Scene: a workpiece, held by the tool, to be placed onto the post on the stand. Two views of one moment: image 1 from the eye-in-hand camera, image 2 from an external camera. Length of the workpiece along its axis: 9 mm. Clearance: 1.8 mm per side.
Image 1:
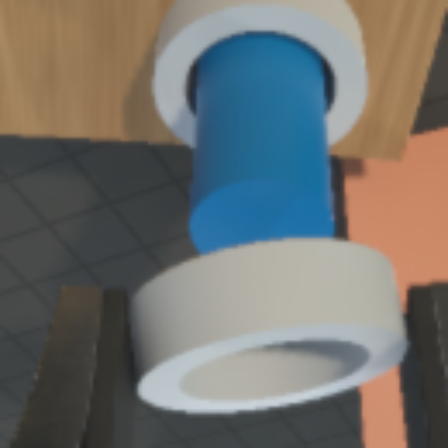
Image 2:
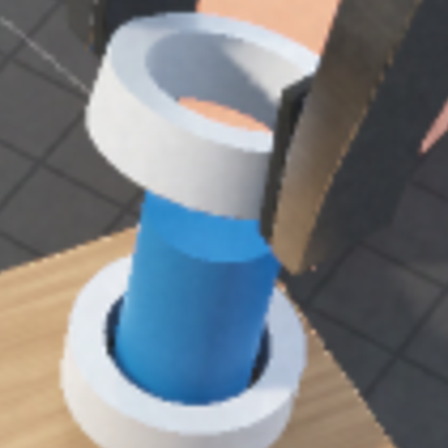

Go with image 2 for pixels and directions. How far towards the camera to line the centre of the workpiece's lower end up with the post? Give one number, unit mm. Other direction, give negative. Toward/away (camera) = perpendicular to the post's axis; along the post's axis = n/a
-2.7

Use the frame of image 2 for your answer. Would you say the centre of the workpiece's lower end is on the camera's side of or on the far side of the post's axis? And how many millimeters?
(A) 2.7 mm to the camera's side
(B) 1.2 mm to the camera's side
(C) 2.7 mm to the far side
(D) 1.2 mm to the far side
A

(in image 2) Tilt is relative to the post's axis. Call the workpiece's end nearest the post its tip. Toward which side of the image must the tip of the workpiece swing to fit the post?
Right

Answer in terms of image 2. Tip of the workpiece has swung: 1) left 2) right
1

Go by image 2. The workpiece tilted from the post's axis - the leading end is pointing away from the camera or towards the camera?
Towards

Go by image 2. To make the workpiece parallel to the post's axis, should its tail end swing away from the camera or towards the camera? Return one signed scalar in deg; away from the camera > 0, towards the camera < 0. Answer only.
-19

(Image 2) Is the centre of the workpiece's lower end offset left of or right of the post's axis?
Left

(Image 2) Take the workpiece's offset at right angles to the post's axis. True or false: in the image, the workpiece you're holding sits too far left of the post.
True
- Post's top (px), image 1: (262, 229)
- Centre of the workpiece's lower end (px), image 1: (261, 293)
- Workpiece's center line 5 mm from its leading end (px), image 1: (268, 336)
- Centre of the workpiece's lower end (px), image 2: (210, 148)
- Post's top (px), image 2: (218, 206)
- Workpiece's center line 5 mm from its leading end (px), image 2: (223, 112)
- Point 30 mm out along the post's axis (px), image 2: (259, 32)
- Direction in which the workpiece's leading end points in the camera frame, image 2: [-0.21, 0.77, 0.60]
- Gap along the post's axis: 12.6 mm
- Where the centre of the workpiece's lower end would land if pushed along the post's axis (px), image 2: (194, 218)
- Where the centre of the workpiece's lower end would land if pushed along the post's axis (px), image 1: (260, 209)
